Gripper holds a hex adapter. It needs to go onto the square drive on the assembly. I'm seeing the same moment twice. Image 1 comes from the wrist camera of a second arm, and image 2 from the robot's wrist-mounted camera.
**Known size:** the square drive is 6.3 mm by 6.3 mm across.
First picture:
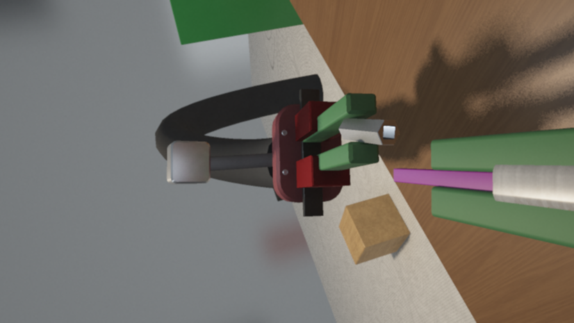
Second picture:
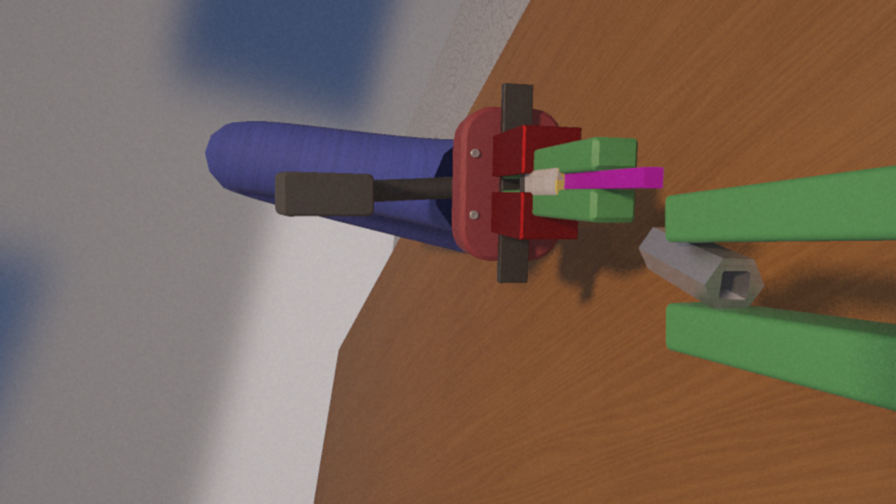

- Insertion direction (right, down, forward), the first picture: [0.27, -0.01, -0.96]
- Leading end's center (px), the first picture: (389, 132)
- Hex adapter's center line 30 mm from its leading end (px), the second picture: (717, 276)
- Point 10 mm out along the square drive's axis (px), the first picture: (388, 174)
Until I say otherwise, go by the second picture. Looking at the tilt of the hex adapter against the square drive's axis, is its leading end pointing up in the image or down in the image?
Up
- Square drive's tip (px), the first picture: (399, 175)
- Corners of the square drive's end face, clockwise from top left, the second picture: (644, 166), (663, 167), (662, 188), (643, 187)
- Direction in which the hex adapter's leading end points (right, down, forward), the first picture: [0.38, 0.12, -0.92]
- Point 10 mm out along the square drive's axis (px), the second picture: (673, 176)
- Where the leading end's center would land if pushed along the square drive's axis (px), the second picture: (647, 245)
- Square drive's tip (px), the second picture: (653, 177)
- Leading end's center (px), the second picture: (661, 248)
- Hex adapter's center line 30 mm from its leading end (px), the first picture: (355, 129)
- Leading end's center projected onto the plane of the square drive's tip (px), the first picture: (397, 131)
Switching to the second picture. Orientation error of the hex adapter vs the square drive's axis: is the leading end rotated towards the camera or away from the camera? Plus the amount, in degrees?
Away, 7°
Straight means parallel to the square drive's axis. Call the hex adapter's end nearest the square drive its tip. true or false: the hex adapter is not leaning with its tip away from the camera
false
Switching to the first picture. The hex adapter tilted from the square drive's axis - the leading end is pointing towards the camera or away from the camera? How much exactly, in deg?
Away, 7°
